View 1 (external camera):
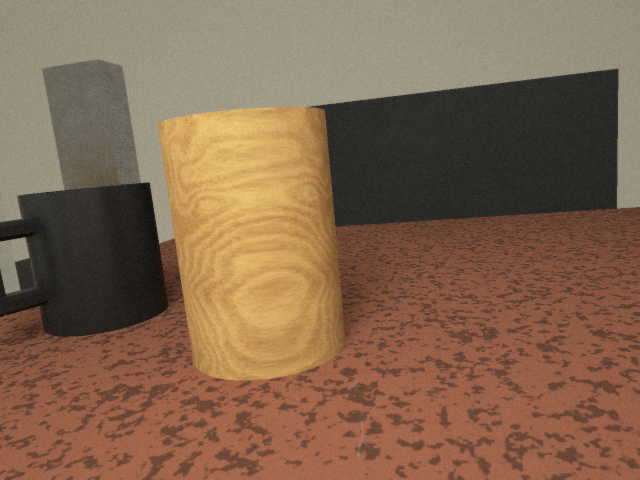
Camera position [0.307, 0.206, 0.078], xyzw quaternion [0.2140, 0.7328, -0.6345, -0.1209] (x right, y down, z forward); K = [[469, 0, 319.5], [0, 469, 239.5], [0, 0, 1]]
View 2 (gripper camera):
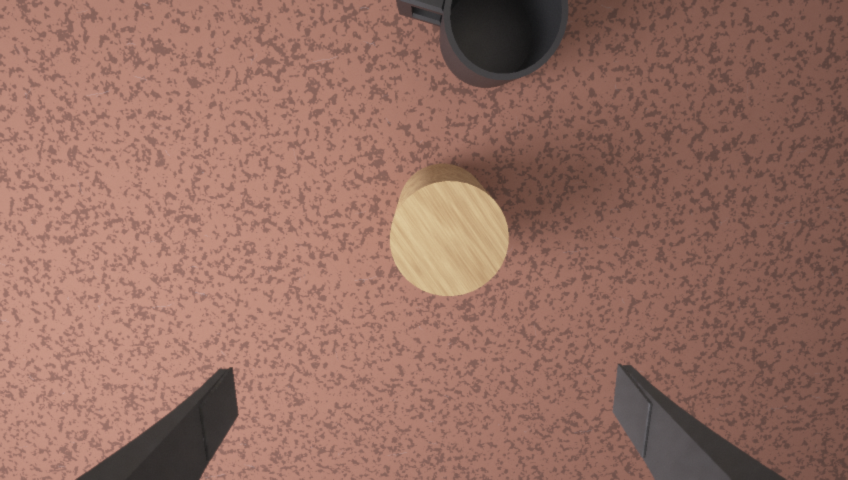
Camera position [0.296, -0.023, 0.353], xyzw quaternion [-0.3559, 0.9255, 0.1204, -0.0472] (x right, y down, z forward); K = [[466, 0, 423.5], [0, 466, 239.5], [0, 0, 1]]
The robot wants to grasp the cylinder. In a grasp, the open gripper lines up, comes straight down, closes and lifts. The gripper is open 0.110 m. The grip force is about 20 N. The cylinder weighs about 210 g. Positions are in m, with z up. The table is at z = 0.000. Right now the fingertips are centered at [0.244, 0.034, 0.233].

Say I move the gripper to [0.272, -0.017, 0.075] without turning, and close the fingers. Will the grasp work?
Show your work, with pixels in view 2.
Open fingertips: [352, 153] and [540, 152]
Their height above the table: 0.075 m
Way in: clear.
Between the pads: nothing. They close 0.006 m to the side of it.
Answer: No.
